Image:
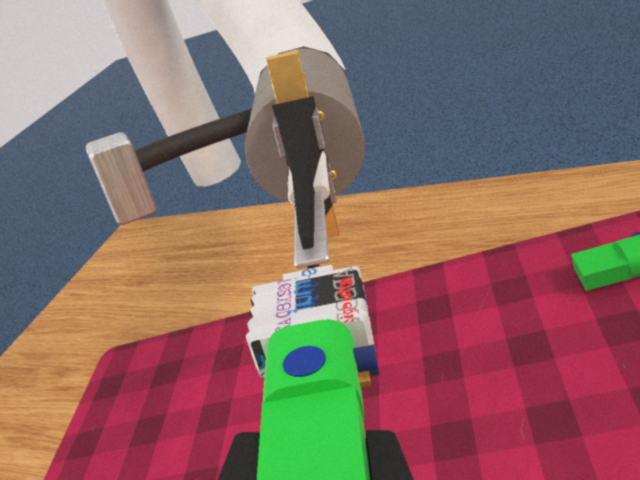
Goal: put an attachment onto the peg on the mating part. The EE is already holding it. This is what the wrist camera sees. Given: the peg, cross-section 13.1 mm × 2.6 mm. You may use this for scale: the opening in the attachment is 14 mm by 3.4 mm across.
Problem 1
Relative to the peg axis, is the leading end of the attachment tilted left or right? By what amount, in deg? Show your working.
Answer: Leading end at [309, 277]
50 mm back along its center line: [312, 372]
If it were straight, that would be at [312, 372]
The difference has a component of 0.3 px left
At about 3.61 px/mm, that's 0.3 / 3.61 = 0.1 mm
Its tail end leans asin(0.1 / 50) = 0° that way
=> 0°
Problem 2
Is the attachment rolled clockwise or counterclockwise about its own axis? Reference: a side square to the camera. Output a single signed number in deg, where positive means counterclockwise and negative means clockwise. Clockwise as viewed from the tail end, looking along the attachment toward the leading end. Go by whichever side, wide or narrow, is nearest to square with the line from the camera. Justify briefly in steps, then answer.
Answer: Across its leading end, its midline runs from [284, 282] to [333, 272]
Square to the camera, that would run from [284, 278] to [334, 276]
So it's rolled about 11° counterclockwise
=> 11
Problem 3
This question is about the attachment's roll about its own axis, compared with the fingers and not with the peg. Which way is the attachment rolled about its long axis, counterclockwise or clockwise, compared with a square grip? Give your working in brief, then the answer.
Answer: Across its leading end, its midline runs from [284, 282] to [333, 272]
Square in the fingers, that would run from [284, 277] to [334, 276]
So it's rolled about 12° counterclockwise
=> counterclockwise
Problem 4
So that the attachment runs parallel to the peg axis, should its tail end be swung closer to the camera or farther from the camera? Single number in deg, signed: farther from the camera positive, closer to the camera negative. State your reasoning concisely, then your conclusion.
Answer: Leading end at [309, 277]
50 mm back along its center line: [312, 372]
If it were straight, that would be at [312, 372]
The difference has a component of 0.2 px farther from the camera
At about 2.81 px/mm, that's 0.2 / 2.81 = 0.1 mm
Its tail end leans asin(0.1 / 50) = 0° that way
=> 0
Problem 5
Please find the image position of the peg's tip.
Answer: [311, 263]
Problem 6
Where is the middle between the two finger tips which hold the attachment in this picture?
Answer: [314, 436]
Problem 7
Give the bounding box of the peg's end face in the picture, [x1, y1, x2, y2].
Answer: [295, 258, 327, 267]
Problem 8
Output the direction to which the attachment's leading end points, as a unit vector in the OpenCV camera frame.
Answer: [-0.03, -0.47, 0.88]
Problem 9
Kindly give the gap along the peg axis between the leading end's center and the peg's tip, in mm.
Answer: 9.5
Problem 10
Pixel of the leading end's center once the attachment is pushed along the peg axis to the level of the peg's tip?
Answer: [308, 263]
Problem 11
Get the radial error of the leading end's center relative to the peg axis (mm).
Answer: 1.1
